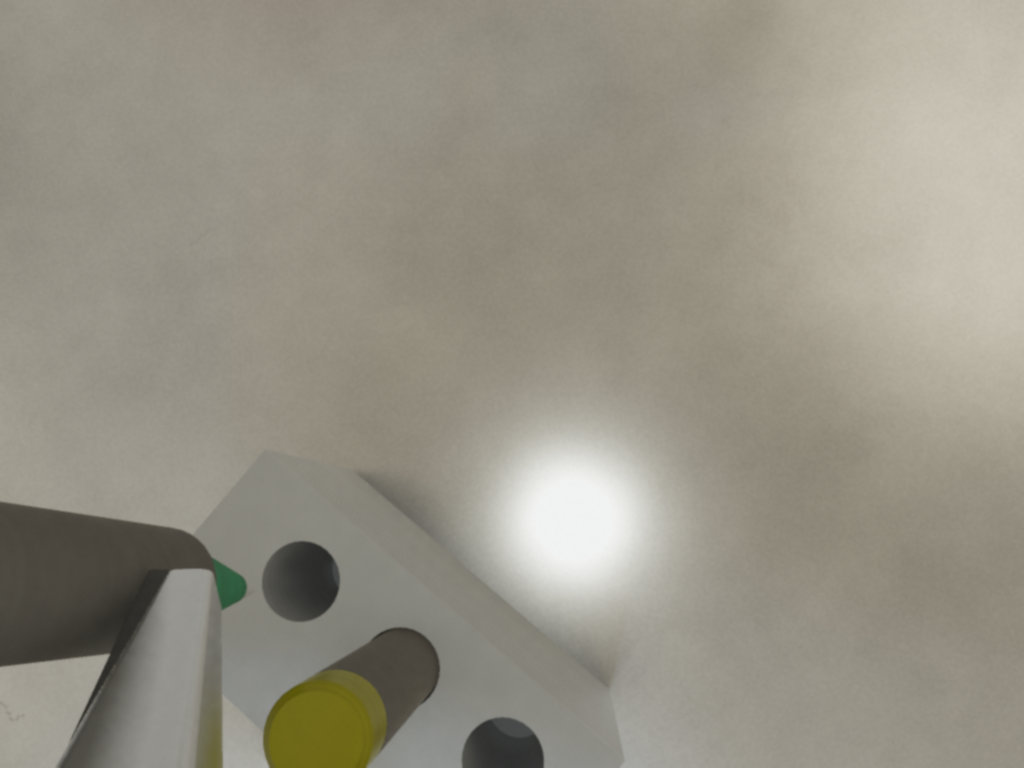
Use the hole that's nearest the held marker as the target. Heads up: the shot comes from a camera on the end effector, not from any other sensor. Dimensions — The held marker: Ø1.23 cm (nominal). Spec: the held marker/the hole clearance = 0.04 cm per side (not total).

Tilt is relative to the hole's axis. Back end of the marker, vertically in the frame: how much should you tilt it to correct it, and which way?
5°, down
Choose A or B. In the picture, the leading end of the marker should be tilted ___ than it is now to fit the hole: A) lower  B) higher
B
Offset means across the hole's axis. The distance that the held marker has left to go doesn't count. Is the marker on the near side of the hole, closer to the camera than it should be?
Yes
